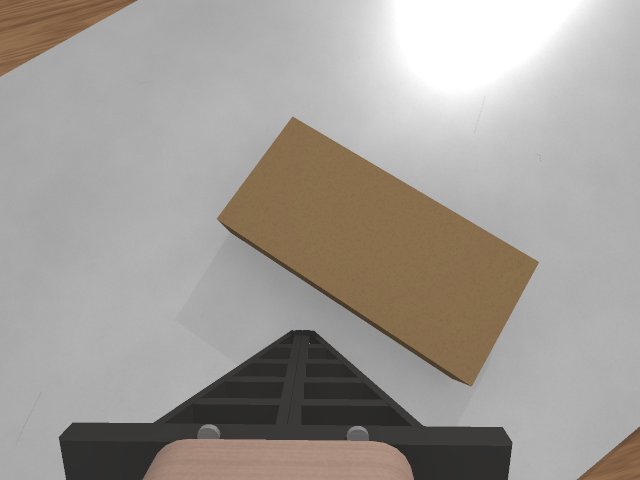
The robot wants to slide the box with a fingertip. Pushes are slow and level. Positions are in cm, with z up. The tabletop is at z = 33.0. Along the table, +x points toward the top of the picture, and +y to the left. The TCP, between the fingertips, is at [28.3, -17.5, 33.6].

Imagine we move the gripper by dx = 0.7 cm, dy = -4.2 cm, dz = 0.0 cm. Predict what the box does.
It slides, and turns counterclockwise by about 15° (seen from above).

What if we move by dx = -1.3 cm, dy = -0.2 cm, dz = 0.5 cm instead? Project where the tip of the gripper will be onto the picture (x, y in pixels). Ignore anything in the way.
[307, 369]

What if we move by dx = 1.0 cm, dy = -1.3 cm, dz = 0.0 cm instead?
[334, 309]
